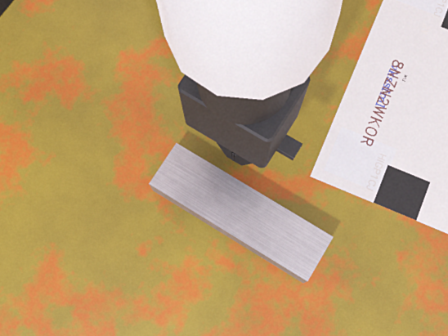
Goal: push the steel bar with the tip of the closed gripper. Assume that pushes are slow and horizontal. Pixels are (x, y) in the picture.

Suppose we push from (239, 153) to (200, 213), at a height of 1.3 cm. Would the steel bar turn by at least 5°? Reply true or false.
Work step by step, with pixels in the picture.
In the picture, it goes mostly down.
The center of mass is at (239, 212).
The push's line passes left of the center of mass.
Pushing down, left of the center of mass, turns it counterclockwise.
Answer: true
